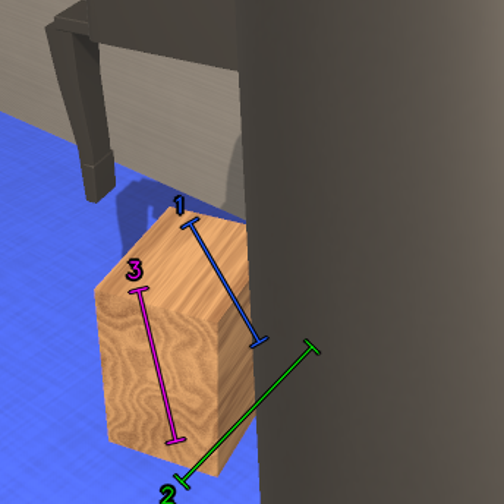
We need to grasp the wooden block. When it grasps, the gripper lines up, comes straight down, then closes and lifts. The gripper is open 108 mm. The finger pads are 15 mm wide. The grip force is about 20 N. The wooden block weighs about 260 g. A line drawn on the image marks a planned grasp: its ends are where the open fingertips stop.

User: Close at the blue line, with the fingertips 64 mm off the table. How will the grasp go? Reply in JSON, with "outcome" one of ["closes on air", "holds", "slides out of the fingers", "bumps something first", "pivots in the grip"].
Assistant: {"outcome": "slides out of the fingers"}
